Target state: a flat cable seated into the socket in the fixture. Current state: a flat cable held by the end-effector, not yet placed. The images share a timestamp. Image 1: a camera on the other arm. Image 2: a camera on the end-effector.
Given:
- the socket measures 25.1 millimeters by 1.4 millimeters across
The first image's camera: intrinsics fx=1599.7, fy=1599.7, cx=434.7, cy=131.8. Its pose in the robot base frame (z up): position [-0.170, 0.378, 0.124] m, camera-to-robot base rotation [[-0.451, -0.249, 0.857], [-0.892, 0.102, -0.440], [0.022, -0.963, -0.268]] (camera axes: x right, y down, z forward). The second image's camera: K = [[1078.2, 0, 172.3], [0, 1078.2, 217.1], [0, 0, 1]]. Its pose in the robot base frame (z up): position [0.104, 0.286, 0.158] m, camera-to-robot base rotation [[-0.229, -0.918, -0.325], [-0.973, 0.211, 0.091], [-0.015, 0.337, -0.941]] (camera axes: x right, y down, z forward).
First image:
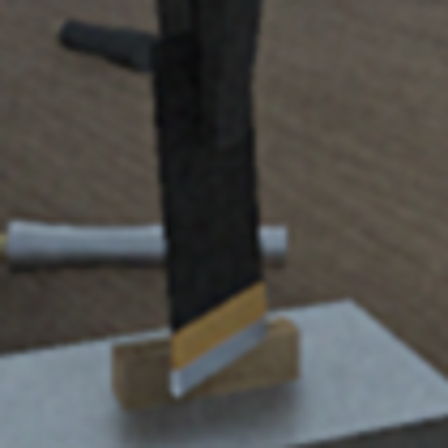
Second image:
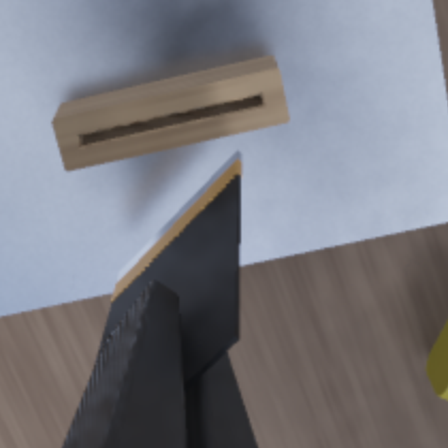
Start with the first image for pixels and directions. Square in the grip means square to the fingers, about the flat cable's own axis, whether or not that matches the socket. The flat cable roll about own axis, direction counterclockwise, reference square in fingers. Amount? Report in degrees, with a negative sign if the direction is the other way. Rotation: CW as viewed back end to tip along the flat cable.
-6

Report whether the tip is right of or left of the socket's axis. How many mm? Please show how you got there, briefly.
Tip at (222, 364), socket at (207, 337)
Gap along the axis ≈ 0.6 mm
Pushed straight in, it lands at (222, 368)
Its miss has a component of 15.2 px right
Scale that way ≈ 6.14 px/mm
Offset = 15.2 / 6.14 = 2.5 mm
Answer: 2.5 mm right

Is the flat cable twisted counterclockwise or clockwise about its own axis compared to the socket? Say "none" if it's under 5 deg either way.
Counterclockwise

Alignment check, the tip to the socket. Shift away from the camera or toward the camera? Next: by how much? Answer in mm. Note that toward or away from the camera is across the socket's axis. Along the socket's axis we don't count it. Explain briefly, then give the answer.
The first image: tip at (222, 364), socket at (207, 337)
The second image: tip at (179, 214), socket at (170, 120)
Let g be the gap along the axis, d the offset away from the first image's camera, and s the offset to the right in the first image
s ≈ 2.5 mm
In the first image it looks -4.4 mm out along the axis: 0.92 g + 0.39 d = -4.4
In the second image it looks 12.7 mm out along the axis: 0.25 g - 0.97 d + 0.03 s = 12.7
Solving: g = 0.7 mm, d = -12.8 mm
Answer: 12.8 mm away
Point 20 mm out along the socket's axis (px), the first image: (205, 224)
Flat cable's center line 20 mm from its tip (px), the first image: (215, 247)
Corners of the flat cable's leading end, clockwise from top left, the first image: (174, 394), (262, 336), (267, 337), (179, 395)
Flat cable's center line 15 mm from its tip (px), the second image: (172, 255)
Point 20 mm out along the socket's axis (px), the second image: (167, 164)
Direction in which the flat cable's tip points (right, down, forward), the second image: [0.06, -0.34, 0.94]
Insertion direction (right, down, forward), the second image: [0.02, -0.34, 0.94]
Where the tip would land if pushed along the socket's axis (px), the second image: (179, 213)
